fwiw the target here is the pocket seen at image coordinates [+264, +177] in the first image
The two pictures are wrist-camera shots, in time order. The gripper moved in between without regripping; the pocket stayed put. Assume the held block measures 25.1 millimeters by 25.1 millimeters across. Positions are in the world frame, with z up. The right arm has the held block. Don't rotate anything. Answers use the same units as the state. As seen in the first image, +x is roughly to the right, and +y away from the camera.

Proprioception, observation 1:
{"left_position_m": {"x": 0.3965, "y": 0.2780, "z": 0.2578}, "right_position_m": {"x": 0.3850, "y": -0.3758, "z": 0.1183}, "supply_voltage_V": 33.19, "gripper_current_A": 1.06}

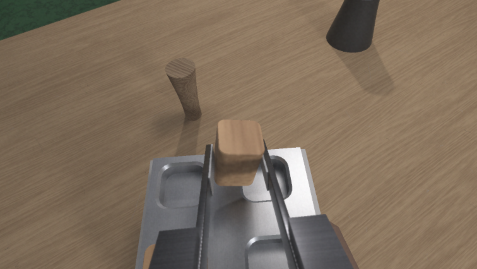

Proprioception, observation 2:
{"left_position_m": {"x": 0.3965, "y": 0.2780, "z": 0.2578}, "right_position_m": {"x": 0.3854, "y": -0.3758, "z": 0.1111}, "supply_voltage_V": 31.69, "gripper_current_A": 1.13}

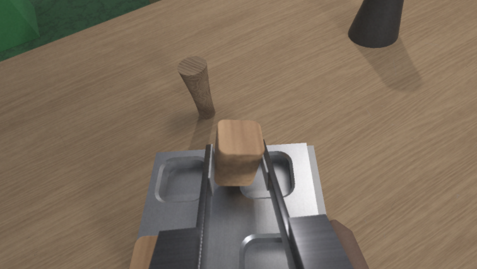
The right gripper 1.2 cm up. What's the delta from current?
{"x": 0.0000, "y": 0.0000, "z": 0.0120}
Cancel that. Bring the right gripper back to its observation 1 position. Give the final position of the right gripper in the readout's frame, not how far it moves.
{"x": 0.3850, "y": -0.3758, "z": 0.1183}
